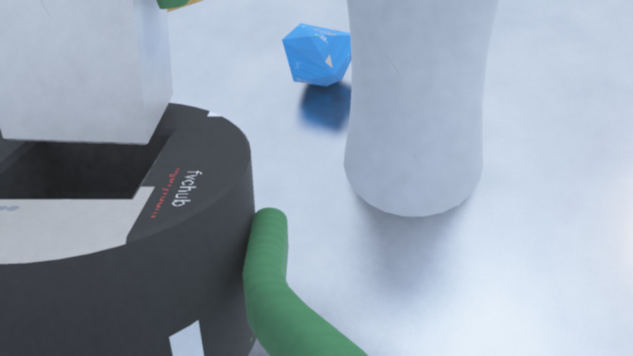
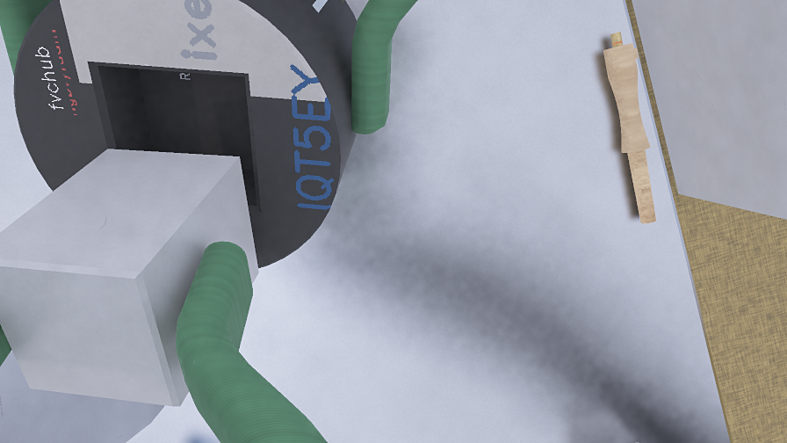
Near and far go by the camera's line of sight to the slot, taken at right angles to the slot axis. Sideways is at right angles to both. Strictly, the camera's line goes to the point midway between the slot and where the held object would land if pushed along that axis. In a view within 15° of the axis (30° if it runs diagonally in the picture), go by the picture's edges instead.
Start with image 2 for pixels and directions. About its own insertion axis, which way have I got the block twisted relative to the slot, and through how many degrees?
Counterclockwise, through 3.7 degrees.
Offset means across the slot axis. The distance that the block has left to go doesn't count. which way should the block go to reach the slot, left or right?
left
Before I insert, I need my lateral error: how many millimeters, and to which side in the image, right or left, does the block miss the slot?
9.0 mm, right
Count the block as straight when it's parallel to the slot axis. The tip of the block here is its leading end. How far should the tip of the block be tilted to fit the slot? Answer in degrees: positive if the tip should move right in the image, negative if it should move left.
-3.8°
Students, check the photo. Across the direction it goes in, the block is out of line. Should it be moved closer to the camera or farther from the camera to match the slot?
Closer
